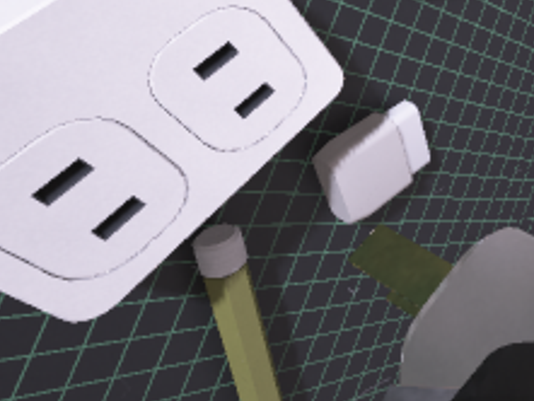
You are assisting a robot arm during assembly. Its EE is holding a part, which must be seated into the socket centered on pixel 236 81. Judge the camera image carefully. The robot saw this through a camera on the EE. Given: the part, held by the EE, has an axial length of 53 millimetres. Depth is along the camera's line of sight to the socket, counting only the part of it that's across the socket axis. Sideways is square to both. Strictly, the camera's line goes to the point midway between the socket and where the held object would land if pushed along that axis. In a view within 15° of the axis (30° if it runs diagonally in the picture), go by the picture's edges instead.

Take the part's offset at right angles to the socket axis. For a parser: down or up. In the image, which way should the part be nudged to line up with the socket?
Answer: up
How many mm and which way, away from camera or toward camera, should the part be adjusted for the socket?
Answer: 3.4 mm away from the camera.
